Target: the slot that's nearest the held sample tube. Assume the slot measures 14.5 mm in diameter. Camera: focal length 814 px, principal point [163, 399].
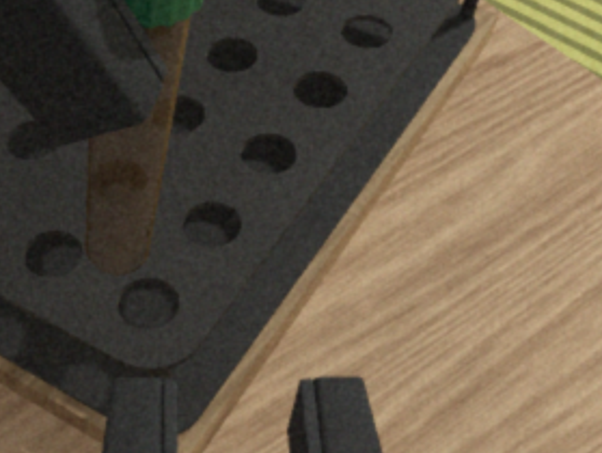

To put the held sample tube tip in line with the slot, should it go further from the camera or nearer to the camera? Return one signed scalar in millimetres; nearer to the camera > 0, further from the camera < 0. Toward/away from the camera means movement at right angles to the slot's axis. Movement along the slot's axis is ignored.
-5
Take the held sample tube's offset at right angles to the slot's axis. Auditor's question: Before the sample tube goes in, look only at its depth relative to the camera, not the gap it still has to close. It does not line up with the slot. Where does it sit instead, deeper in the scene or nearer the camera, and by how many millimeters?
Nearer the camera, 5 mm
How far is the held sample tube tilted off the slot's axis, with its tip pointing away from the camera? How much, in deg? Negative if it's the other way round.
11
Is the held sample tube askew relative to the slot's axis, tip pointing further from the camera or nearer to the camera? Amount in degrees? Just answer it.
11 degrees further
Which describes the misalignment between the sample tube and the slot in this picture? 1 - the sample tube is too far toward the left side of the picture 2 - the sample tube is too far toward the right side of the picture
1
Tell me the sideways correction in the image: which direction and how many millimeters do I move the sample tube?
Right, 5 mm
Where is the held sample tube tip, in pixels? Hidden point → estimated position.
[117, 248]
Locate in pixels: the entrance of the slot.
[148, 303]
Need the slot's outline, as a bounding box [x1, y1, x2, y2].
[116, 277, 179, 329]
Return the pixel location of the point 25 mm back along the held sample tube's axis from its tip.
[124, 175]
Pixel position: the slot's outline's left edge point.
[116, 306]
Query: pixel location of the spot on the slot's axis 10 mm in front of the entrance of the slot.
[145, 276]
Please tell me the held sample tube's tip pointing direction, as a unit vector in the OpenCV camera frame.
[-0.10, 0.32, 0.94]
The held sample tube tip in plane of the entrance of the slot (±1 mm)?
No
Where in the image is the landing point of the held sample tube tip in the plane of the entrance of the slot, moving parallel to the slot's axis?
[127, 324]
